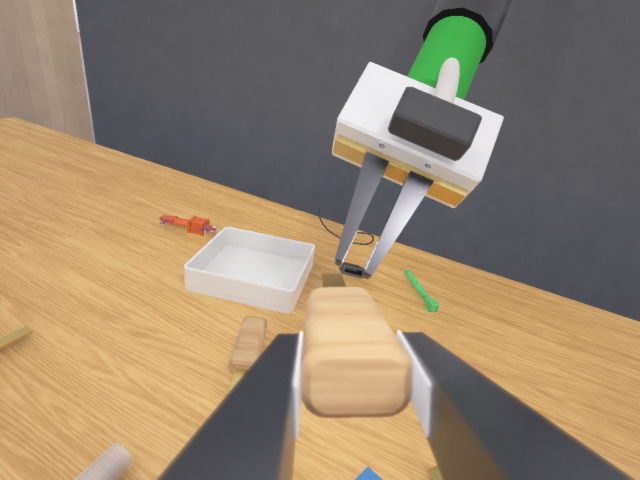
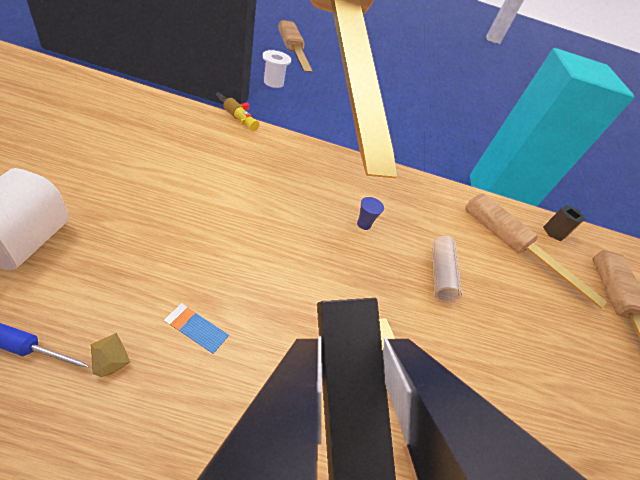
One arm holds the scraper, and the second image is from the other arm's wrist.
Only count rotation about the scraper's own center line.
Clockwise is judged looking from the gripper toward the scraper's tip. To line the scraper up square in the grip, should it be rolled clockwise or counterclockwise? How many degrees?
0.0°
